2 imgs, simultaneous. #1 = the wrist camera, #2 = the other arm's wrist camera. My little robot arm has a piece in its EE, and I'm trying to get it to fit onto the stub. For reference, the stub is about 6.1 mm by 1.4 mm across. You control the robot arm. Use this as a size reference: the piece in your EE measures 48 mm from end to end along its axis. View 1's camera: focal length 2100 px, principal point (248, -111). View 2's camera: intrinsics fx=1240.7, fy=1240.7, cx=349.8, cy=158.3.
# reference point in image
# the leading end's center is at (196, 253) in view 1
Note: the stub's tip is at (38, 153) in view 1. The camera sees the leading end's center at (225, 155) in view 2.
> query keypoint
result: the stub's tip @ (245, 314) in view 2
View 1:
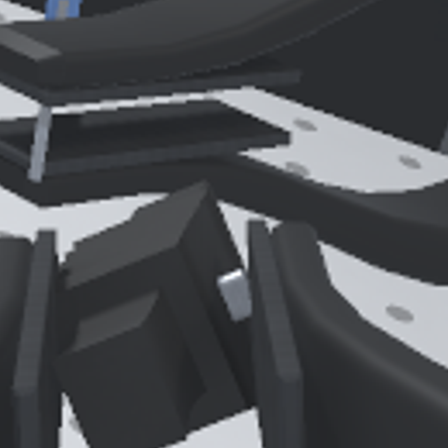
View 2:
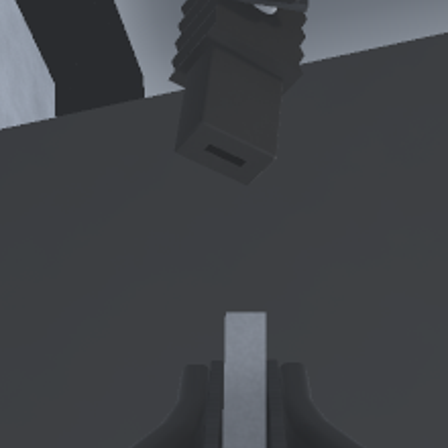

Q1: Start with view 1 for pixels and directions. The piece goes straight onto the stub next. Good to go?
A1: No. Tilt the piece's rear end 9 degrees right and 5 degrees away from the camera, pivoting on its leading end. Roll it 32 degrees clockwise, as seen from its rear end. Move the piece 1.69 cm left and 0.48 cm towards the camera. Then guide it straight on.
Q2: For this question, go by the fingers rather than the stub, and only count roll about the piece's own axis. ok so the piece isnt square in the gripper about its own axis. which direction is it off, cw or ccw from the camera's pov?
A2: ccw
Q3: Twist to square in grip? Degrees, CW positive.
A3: +21°
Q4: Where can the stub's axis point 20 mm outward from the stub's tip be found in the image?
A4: (29, 210)
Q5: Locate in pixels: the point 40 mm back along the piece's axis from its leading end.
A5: (136, 368)
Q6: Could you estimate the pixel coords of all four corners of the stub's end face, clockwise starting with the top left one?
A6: (36, 125), (48, 127), (41, 181), (28, 179)
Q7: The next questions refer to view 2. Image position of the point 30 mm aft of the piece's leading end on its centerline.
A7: (242, 20)
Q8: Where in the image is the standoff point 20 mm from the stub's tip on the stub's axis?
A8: (247, 201)
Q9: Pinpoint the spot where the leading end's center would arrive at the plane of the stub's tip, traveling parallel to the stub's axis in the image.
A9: (222, 261)
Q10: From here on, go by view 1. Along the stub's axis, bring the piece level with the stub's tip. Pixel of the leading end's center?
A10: (191, 200)
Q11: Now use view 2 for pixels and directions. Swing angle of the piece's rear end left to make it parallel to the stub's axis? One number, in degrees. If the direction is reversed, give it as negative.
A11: 4
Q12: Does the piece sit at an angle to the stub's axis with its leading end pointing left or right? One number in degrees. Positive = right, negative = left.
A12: -4
